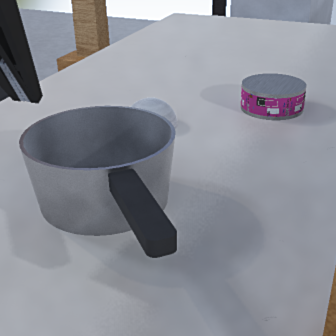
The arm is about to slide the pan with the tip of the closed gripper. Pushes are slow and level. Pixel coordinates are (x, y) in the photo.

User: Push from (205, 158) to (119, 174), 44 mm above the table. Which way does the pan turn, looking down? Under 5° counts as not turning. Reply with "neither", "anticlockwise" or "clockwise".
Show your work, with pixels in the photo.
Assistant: In the photo, it goes mostly left.
The center of mass is at (104, 177). Projected to the push's height, it's at (102, 161).
The push's line passes below the center of mass.
Pushing left, below the center of mass, turns it clockwise.
Answer: clockwise
